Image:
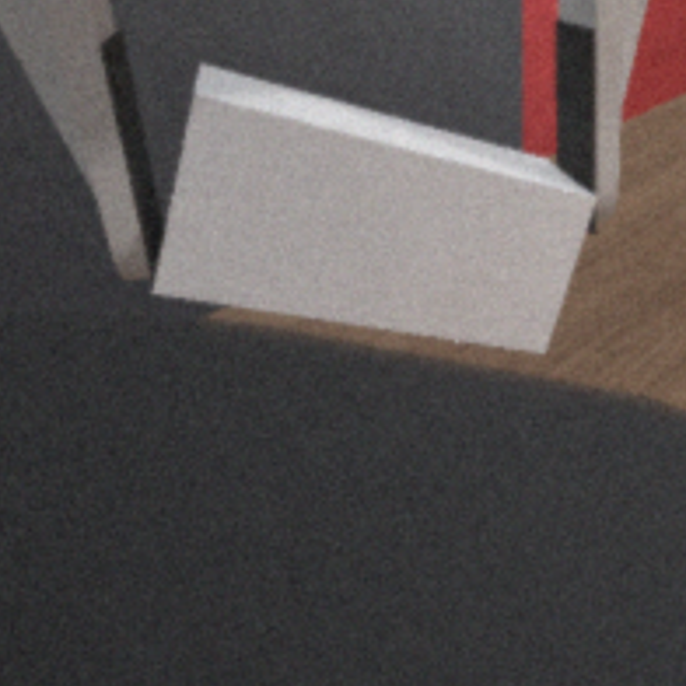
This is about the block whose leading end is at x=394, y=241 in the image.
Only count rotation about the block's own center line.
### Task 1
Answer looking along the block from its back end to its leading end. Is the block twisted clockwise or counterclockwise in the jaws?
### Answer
Counterclockwise

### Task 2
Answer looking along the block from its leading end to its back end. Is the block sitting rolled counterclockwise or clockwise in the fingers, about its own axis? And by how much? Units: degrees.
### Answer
Clockwise, 20°
